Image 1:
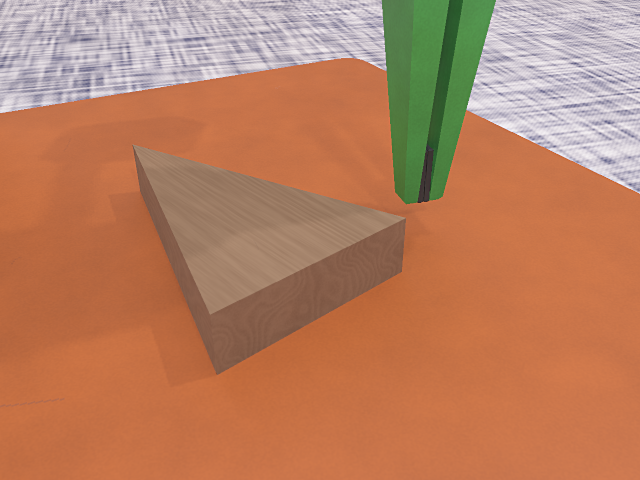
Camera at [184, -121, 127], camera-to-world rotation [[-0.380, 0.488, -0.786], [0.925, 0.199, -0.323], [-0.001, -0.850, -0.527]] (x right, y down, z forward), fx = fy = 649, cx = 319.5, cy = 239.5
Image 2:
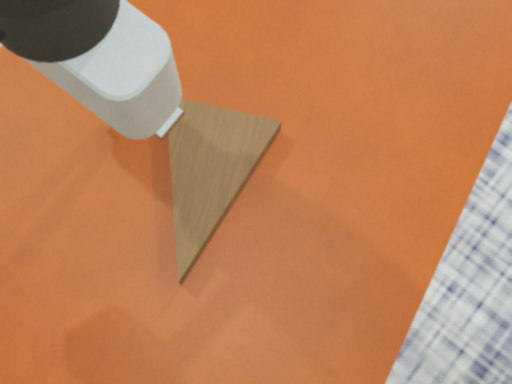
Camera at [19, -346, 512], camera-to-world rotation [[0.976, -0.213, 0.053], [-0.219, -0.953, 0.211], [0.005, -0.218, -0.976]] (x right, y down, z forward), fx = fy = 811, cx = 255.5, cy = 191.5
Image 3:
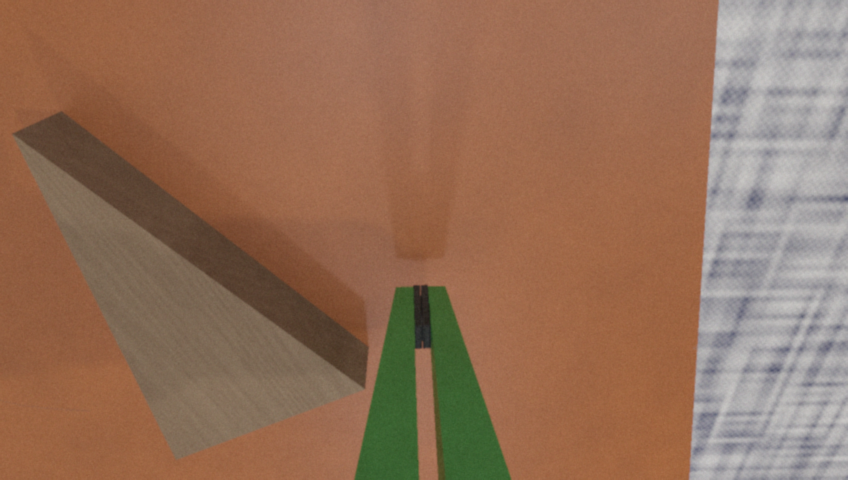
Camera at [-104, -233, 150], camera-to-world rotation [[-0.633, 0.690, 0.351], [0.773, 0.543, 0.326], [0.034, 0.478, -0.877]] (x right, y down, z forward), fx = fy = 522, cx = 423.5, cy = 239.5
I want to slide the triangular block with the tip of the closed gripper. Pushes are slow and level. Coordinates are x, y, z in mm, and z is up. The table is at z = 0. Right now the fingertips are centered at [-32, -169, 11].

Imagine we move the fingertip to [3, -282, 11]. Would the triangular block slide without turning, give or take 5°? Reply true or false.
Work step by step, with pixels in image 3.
The push goes from [420, 295] to [23, 170].
In image 3, it goes mostly left.
The center of mass is at [210, 327].
The push's line passes above the center of mass.
Pushing left, above the center of mass, turns it counterclockwise.
Answer: false
